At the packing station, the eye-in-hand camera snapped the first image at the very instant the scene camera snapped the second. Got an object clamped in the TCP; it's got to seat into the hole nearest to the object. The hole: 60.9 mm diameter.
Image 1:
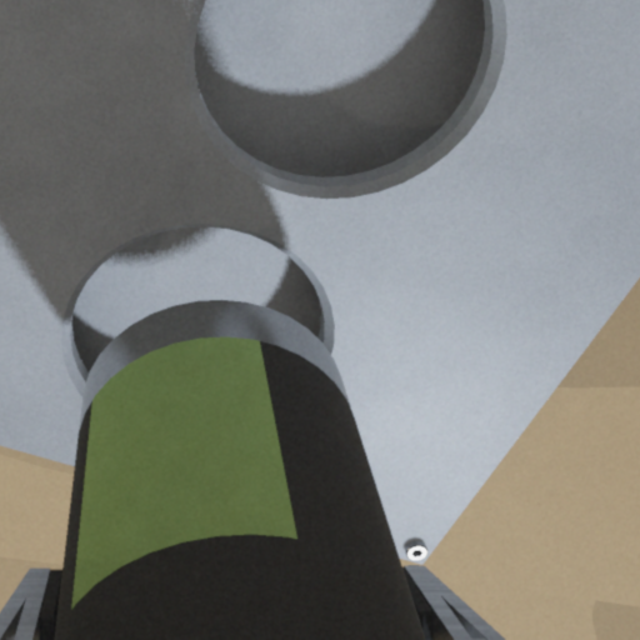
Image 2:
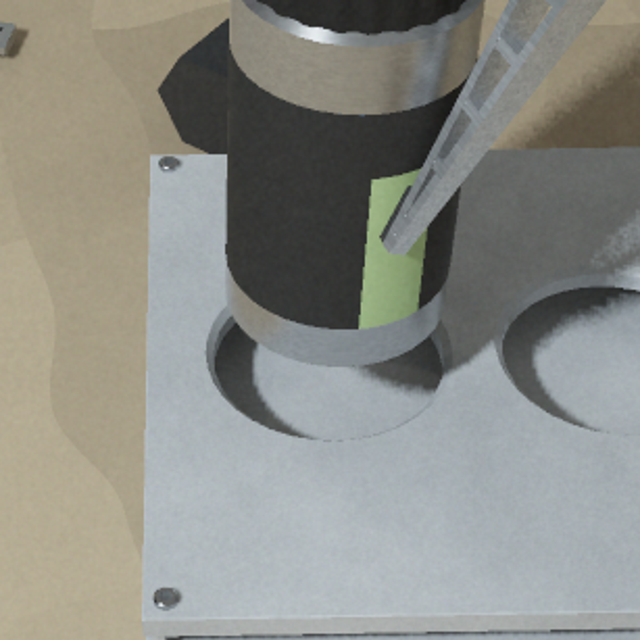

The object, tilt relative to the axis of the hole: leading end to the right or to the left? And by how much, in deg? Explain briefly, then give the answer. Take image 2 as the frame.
Leading end at [334, 296]
50 mm back along its center line: [346, 136]
If it were straight, that would be at [342, 137]
The difference has a component of 4.2 px to the right
At about 4.28 px/mm, that's 4.2 / 4.28 = 1.0 mm
Its back end leans asin(1.0 / 50) = 1° that way, so its leading end points to the left
=> Left, 1°

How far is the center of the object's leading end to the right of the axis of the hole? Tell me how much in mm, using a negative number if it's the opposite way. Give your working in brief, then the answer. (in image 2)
Leading end at [334, 296], hole at [328, 350]
Gap along the axis ≈ 21.1 mm
Pushed straight in, it lands at [331, 355]
Its miss has a component of 3.3 px to the right
Scale that way ≈ 3.81 px/mm
Offset = 3.3 / 3.81 = 0.9 mm
=> 0.9

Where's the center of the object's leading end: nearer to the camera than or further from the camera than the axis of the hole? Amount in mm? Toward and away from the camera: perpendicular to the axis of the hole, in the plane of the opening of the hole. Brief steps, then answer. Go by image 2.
Image 2: leading end at [334, 296], hole at [328, 350]
Image 1: leading end at [212, 404], hole at [198, 342]
Let g be the gap along the axis, d the offset away from image 2's camera, and s the offset to the right in image 2
s ≈ 0.9 mm
In image 2 it looks 13.9 mm out along the axis: 0.72 g + 0.7 d = 13.9
In image 1 it looks 13.1 mm out along the axis: 0.61 g - 0.41 d - 0.67 s = 13.1
Solving: g = 21.2 mm, d = -1.9 mm
=> Nearer, 1.9 mm

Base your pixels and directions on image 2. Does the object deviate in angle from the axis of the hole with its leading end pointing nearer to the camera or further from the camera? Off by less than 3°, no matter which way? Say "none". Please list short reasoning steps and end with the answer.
If it were straight, the object would be seen about 48° from end-on
It's seen about 48° from end-on
Its back end leans 48 - 48 = 0°
=> none

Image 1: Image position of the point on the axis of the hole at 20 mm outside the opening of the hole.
[203, 400]

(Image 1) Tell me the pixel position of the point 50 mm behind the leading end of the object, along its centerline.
[233, 615]

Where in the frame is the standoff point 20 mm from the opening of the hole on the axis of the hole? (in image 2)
[331, 294]

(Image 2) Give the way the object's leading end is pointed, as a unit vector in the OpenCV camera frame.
[-0.01, 0.67, 0.74]

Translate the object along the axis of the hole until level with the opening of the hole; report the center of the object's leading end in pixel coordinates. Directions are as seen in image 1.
[206, 342]

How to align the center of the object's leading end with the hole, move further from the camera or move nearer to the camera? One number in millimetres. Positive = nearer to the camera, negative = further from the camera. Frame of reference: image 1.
0.2
